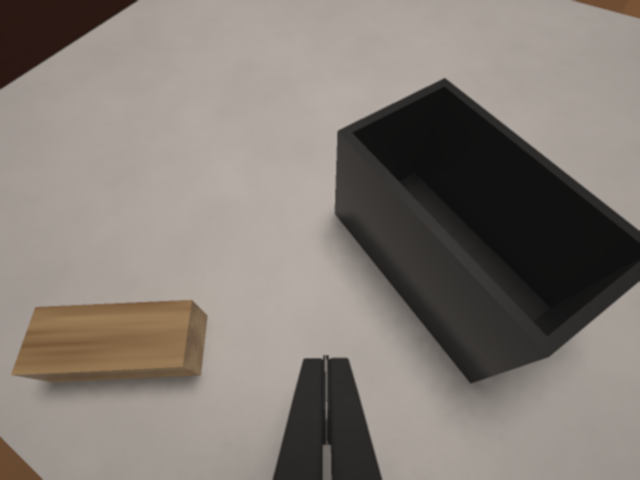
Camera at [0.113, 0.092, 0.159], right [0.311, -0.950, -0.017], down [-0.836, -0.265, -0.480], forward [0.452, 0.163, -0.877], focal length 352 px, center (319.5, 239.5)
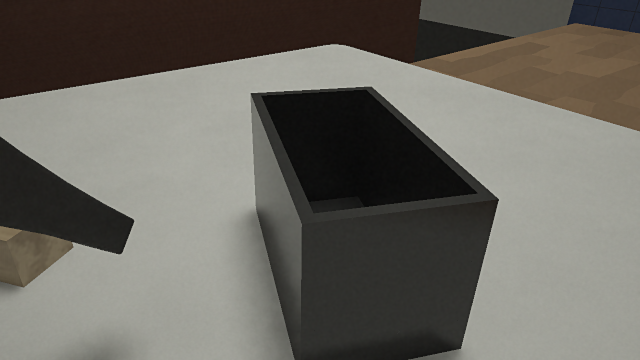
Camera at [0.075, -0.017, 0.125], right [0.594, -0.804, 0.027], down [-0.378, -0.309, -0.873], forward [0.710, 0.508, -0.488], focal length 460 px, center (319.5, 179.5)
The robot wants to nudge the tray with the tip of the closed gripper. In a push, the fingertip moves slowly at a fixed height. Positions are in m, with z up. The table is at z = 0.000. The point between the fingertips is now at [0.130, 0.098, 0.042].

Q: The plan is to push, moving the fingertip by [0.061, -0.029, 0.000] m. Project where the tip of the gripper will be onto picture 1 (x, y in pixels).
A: [446, 233]

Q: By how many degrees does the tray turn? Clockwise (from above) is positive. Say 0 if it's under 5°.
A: 0
